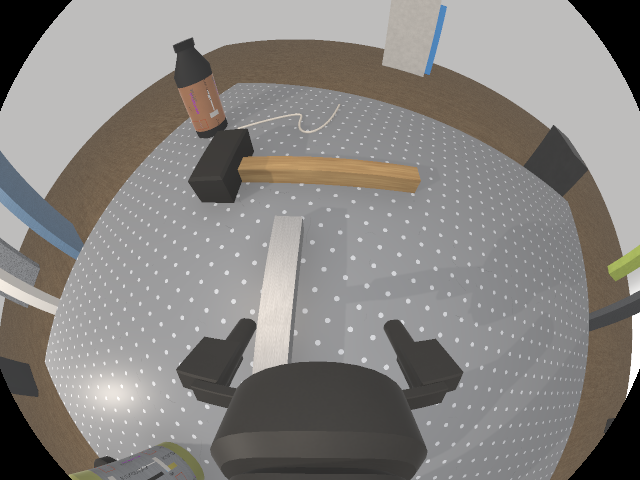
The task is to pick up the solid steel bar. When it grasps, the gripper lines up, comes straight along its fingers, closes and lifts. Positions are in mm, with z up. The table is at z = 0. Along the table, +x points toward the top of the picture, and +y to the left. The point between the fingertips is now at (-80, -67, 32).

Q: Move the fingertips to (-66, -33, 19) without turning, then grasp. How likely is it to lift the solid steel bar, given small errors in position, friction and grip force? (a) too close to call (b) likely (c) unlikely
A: b

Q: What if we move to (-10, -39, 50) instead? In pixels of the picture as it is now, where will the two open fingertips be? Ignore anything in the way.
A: (225, 225) and (342, 226)

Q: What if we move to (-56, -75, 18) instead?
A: (273, 296) and (385, 296)
